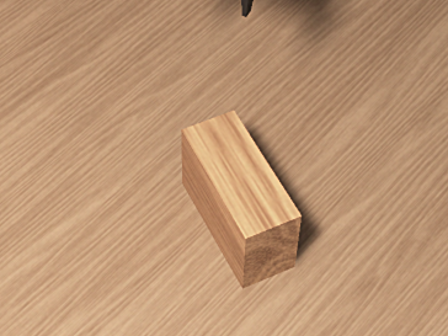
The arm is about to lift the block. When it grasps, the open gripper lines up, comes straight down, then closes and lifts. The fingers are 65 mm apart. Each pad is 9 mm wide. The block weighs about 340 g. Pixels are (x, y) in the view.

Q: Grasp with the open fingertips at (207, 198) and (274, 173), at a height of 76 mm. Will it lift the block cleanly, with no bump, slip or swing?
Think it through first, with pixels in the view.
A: Way in: clear.
The fingers overlap it by 8 mm from their tips.
Width at the pads: 52 mm
Once gripped, the pads press on it head-on.
Weight: about 340 g
Center of mass: (238, 198), 10 mm horizontally from the middle of where it's gripped
The pads can hold that.
Answer: Yes.
